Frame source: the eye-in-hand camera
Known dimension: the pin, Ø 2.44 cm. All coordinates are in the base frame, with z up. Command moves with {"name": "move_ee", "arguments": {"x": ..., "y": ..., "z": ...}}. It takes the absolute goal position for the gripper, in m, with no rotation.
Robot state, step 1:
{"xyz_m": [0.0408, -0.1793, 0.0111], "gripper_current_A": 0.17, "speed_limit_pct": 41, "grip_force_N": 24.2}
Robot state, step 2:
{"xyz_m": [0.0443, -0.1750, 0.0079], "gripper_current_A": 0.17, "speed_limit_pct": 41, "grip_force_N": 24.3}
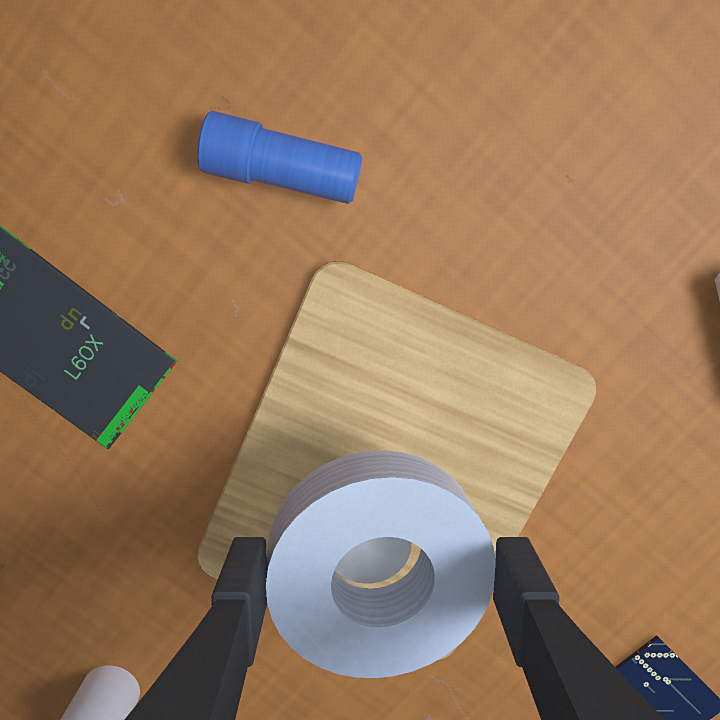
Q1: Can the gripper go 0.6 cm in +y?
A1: {"name": "move_ee", "arguments": {"x": 0.0443, "y": -0.1690, "z": 0.0079}}
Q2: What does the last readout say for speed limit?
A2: 41%
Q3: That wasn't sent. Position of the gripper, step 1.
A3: [0.0408, -0.1793, 0.0111]
